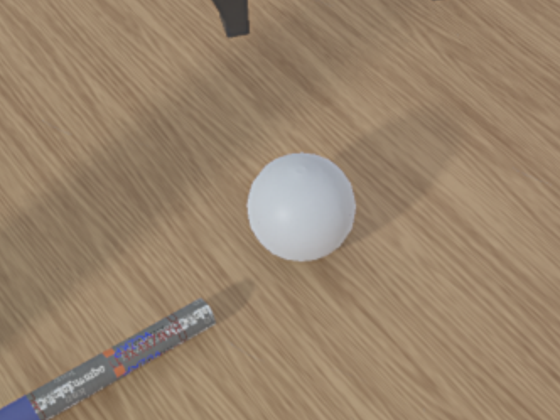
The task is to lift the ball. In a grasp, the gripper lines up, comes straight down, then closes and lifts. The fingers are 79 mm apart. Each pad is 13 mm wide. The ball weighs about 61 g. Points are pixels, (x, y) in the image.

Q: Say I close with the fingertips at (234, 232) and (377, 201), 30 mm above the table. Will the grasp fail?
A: No
